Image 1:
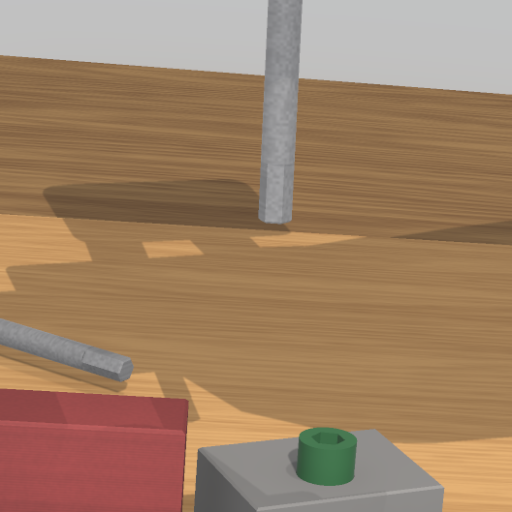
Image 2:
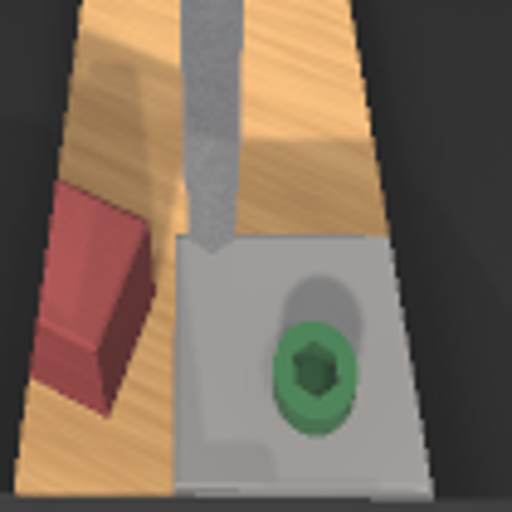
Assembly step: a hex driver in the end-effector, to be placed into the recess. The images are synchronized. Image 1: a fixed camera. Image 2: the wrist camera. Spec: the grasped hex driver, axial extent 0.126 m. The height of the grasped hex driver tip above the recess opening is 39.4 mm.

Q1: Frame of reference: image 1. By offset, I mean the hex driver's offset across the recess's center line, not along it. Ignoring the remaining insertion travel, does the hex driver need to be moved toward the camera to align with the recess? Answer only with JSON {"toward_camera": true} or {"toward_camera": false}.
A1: {"toward_camera": false}

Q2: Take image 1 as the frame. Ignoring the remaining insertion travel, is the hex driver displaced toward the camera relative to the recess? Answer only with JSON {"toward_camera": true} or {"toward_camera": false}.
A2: {"toward_camera": true}

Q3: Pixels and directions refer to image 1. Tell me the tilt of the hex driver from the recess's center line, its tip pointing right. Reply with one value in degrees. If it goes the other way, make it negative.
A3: 1

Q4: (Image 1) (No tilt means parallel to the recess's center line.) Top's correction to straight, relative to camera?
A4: 4° toward the camera.

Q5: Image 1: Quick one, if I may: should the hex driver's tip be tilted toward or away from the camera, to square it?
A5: Away

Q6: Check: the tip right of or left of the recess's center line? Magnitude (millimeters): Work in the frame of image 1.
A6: left, 11.8 mm

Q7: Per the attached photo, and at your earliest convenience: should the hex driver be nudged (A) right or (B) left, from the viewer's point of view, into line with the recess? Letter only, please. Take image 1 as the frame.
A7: A
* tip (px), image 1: [274, 221]
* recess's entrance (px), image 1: [328, 438]
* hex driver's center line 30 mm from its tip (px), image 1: [283, 40]
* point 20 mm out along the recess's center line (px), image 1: [337, 329]
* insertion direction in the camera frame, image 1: [-0.08, 0.96, 0.27]
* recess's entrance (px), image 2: [315, 369]
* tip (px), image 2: [211, 226]
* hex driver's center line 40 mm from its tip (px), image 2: [211, 17]
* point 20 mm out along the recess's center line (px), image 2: [322, 313]
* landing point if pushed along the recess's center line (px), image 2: [214, 348]
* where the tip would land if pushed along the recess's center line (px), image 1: [259, 440]
